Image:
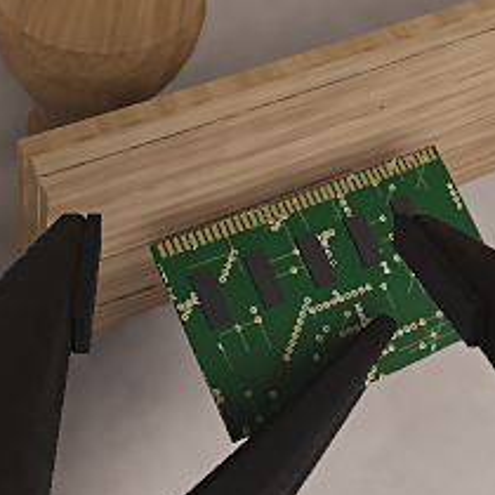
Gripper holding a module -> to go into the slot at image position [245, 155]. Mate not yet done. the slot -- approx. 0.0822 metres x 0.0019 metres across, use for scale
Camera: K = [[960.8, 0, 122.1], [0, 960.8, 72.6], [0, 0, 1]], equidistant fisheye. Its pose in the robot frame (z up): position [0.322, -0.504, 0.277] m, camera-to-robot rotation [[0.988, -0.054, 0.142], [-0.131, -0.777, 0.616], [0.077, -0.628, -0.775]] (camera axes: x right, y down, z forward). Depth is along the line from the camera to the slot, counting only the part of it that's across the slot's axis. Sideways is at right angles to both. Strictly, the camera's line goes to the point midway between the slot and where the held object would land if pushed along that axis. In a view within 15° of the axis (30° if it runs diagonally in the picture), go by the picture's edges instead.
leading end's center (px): (301, 193)
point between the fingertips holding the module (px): (383, 335)
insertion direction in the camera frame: [-0.40, -0.73, 0.55]
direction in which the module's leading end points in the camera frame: [-0.36, -0.84, 0.41]
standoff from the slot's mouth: 10.7 mm
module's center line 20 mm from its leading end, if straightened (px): (342, 259)
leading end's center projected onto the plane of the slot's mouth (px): (281, 159)

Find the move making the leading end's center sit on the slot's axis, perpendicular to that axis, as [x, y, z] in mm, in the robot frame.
[-11.6, -3.3, 8.1]

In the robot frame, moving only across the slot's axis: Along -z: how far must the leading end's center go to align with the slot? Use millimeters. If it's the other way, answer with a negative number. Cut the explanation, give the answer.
-8.1

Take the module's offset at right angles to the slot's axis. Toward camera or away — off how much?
12.7 mm away from the camera.

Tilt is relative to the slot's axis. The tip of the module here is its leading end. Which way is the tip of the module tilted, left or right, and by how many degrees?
Right, 6 degrees

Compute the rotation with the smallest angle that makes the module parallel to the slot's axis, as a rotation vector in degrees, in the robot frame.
[-10, -3, 1]

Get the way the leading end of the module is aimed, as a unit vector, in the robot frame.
[-0.26, 0.95, 0.18]

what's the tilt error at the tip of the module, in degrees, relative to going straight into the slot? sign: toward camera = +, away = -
+9°

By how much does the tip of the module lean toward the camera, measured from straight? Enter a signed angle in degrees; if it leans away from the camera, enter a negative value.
9°
